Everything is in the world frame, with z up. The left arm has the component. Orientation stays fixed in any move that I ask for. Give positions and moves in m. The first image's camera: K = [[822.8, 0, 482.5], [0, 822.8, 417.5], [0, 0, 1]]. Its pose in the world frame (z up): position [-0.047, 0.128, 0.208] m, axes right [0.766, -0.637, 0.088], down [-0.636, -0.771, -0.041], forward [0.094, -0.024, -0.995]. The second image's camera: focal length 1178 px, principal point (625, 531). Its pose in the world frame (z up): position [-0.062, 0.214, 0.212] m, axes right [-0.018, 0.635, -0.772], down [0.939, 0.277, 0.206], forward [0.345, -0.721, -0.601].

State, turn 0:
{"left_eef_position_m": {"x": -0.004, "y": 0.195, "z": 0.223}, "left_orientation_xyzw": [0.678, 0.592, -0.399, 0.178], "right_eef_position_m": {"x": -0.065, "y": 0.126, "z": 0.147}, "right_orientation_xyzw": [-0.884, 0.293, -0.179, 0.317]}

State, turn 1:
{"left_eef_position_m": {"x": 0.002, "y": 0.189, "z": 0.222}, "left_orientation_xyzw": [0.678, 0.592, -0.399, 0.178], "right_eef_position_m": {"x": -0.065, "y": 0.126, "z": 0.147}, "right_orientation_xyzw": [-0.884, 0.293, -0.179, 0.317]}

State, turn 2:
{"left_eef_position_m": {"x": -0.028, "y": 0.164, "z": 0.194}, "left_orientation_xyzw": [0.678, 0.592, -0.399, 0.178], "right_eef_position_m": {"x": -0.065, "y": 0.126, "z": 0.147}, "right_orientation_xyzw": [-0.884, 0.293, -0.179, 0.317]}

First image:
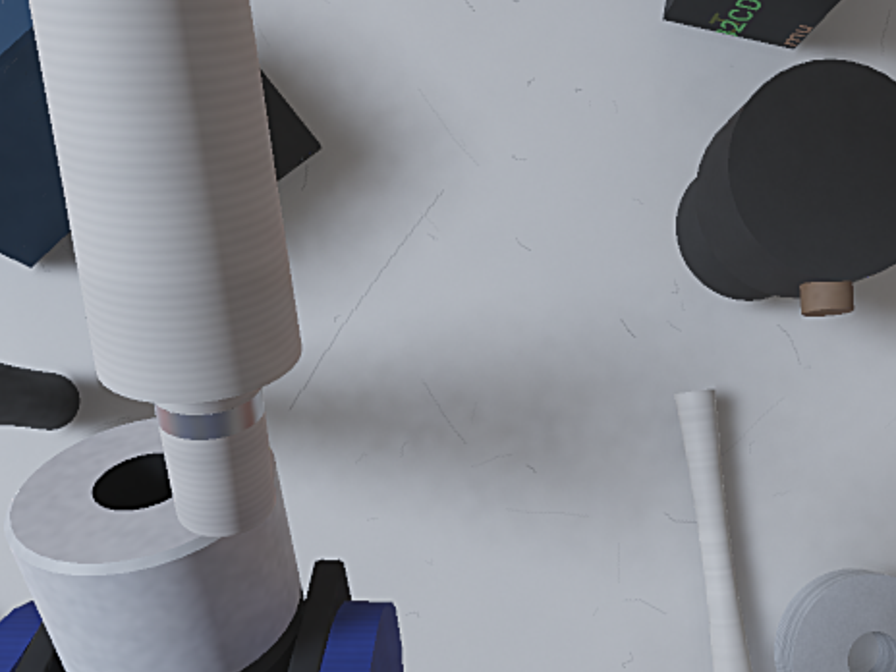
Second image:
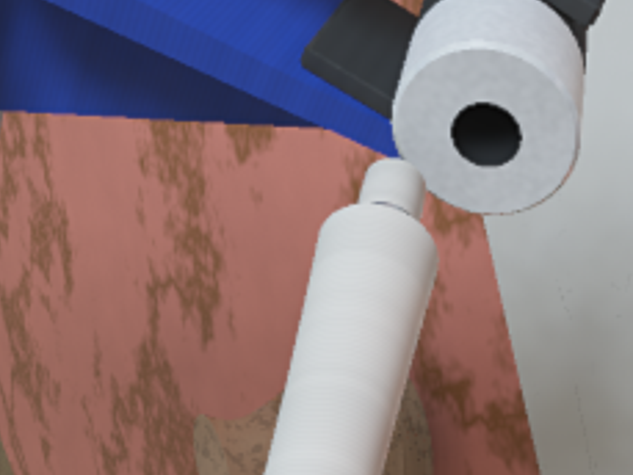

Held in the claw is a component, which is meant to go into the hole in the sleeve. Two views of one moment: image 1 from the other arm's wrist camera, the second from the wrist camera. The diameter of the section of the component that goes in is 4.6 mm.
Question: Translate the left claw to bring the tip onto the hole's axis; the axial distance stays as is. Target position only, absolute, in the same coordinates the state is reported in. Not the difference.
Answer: {"x": -0.031, "y": 0.170, "z": 0.190}
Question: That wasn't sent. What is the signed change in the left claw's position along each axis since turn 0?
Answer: {"x": -0.024, "y": -0.031, "z": -0.029}
